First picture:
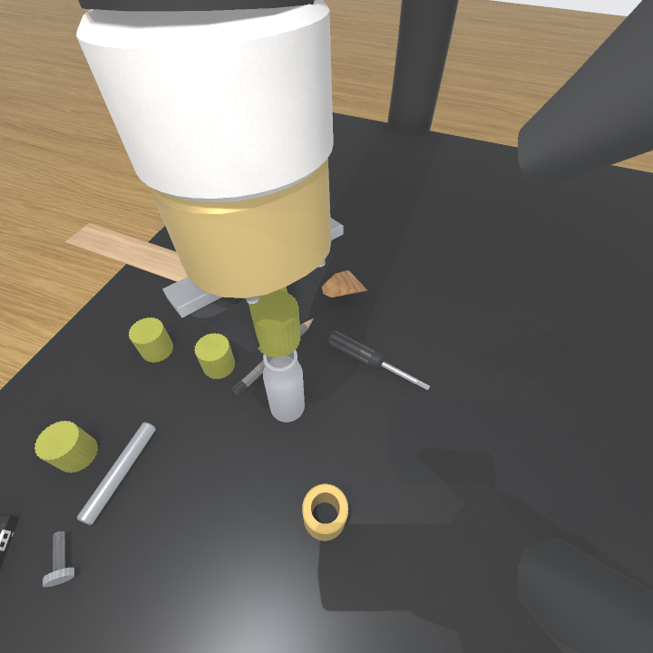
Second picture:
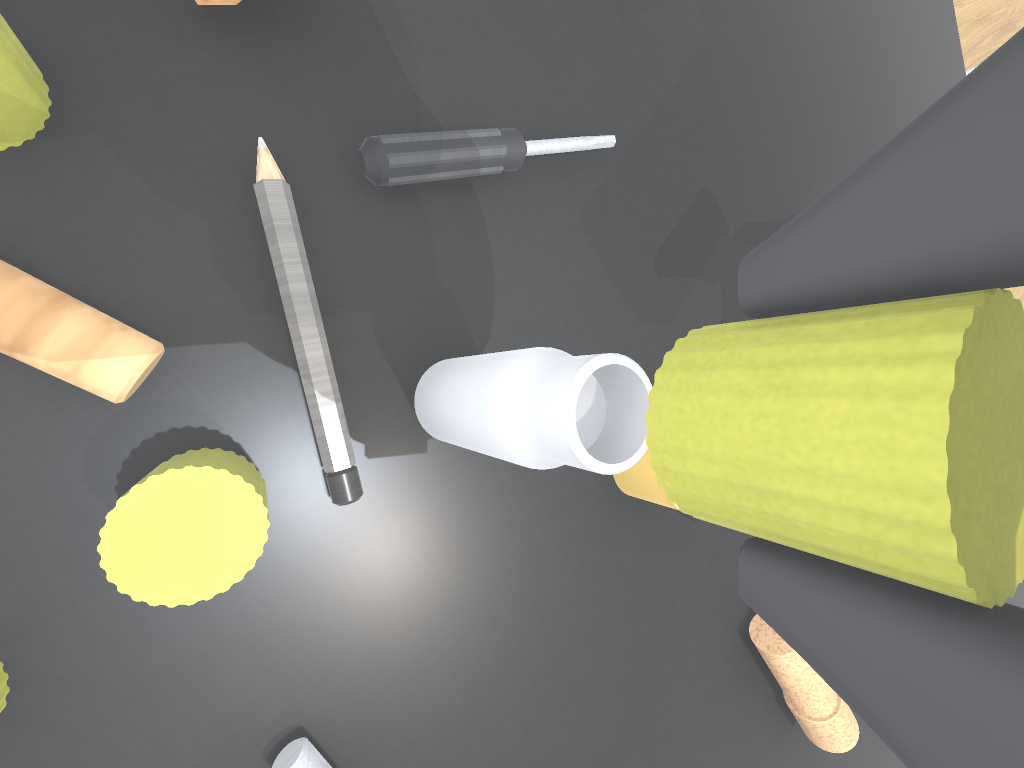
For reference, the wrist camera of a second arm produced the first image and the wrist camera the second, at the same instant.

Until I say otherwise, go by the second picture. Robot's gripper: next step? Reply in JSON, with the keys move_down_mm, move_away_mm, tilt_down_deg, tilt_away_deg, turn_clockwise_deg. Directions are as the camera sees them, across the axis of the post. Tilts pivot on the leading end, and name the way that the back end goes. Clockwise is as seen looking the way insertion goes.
{"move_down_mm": 0.0, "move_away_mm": -0.3, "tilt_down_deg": 0, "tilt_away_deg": 0, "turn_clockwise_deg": 0}
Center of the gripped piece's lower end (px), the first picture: (277, 338)
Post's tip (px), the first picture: (280, 355)
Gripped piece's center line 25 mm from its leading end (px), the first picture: (273, 310)
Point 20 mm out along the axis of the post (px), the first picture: (277, 336)
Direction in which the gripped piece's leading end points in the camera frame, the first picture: [-0.02, 0.60, 0.80]
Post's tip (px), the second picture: (615, 413)
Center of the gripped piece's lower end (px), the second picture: (714, 421)
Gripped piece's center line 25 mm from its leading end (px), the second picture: (981, 444)
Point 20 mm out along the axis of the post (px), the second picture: (723, 423)
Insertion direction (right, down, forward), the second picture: [-0.50, 0.00, 0.87]
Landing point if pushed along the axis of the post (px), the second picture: (616, 413)
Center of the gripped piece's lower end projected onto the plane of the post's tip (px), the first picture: (280, 356)
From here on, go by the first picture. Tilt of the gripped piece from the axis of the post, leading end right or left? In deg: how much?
0°
